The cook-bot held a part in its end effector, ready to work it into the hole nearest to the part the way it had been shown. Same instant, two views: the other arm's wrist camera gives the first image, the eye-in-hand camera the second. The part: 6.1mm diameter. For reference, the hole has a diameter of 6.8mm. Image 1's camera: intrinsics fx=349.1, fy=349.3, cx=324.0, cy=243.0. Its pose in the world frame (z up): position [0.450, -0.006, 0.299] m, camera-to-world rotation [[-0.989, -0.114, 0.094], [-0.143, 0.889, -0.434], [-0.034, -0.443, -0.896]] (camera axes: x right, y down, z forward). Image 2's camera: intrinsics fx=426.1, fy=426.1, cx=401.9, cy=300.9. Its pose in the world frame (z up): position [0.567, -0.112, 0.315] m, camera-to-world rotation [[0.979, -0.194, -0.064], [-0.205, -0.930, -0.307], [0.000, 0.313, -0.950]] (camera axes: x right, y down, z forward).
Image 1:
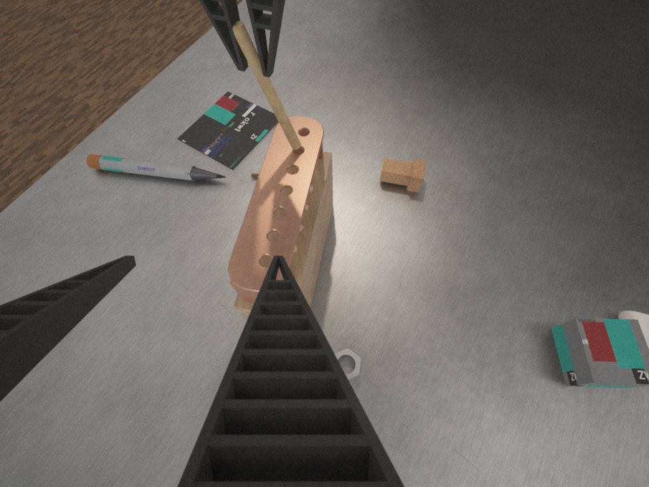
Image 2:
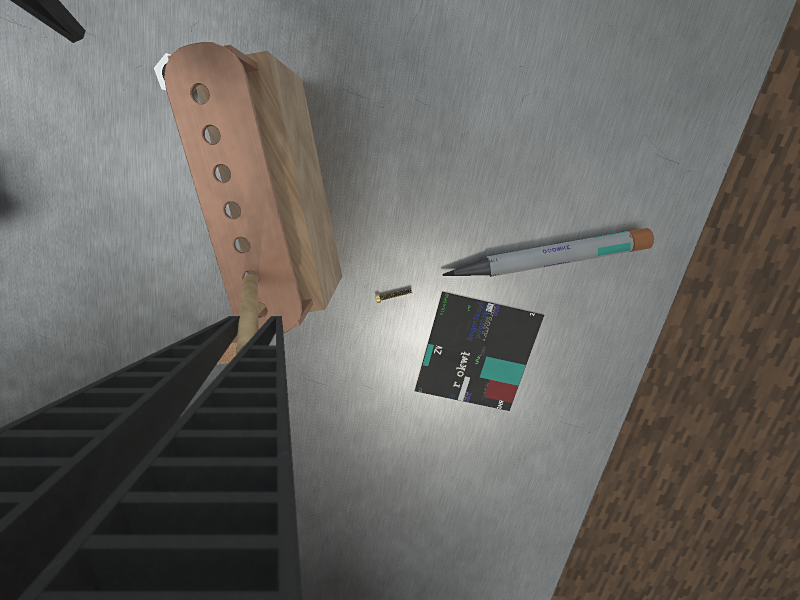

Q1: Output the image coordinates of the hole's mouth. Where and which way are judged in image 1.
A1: [298, 150]
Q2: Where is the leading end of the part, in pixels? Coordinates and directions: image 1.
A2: [297, 147]
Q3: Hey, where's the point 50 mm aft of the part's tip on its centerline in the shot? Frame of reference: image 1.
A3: [259, 70]
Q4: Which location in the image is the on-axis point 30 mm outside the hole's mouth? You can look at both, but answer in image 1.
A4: [292, 111]
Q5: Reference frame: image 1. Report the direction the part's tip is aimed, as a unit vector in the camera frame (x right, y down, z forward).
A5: [0.31, 0.54, 0.79]
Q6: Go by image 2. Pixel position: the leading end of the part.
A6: [250, 280]
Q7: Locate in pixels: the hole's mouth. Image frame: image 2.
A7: [250, 278]
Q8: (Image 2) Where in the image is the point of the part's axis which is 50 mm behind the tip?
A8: [248, 323]
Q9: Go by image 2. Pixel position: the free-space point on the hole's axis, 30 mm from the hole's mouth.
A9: [223, 299]
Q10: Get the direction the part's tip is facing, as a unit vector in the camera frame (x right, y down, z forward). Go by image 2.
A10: [-0.31, -0.33, 0.89]
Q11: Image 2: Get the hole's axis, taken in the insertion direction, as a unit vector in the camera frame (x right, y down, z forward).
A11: [0.00, -0.31, 0.95]
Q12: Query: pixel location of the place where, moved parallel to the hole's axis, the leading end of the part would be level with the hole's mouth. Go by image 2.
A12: [252, 278]
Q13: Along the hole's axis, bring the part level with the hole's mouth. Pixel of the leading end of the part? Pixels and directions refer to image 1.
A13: [297, 149]
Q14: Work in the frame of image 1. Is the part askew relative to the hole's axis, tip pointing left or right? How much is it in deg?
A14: Right, 14.8 deg
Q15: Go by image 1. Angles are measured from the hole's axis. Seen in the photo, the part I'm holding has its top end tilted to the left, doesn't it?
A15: Yes
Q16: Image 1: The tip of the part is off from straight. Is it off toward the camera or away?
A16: toward
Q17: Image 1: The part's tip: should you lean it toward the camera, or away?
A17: away
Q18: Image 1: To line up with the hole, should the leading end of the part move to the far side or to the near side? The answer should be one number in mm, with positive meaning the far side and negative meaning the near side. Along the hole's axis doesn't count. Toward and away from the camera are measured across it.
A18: -0.4
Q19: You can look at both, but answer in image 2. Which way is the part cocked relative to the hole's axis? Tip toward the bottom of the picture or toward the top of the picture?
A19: Up
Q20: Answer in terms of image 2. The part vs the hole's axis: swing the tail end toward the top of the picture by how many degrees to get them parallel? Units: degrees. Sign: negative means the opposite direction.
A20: 1.7
